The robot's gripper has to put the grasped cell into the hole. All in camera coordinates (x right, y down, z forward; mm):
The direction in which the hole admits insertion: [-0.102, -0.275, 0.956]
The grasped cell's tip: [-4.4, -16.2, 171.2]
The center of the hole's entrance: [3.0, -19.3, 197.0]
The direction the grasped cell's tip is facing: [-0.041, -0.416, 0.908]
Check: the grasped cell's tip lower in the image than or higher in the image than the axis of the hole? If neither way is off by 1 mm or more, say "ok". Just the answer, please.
higher

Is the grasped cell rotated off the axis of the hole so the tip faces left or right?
right

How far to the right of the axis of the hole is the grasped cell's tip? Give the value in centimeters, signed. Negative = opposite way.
-1.00

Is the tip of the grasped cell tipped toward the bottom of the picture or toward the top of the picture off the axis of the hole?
up
